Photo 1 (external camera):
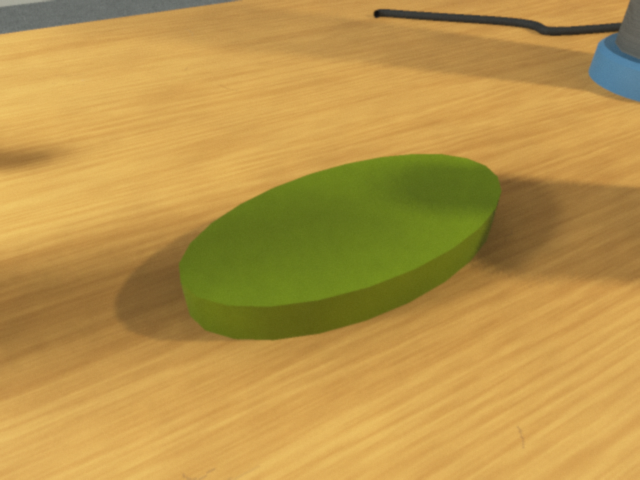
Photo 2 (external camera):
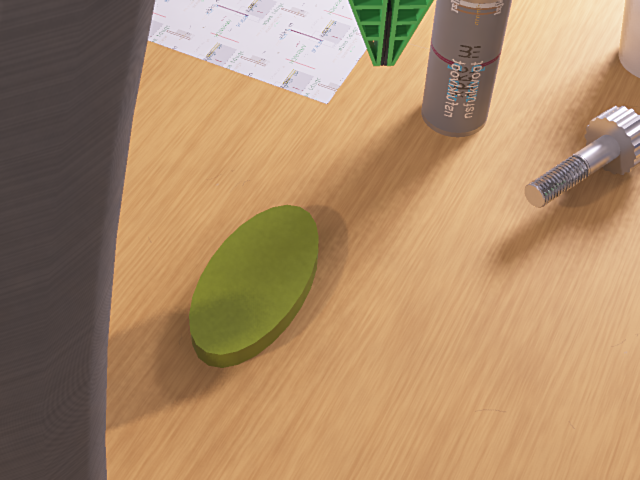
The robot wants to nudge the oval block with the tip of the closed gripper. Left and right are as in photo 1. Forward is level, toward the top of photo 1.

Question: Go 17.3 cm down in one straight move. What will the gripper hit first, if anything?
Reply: Nothing
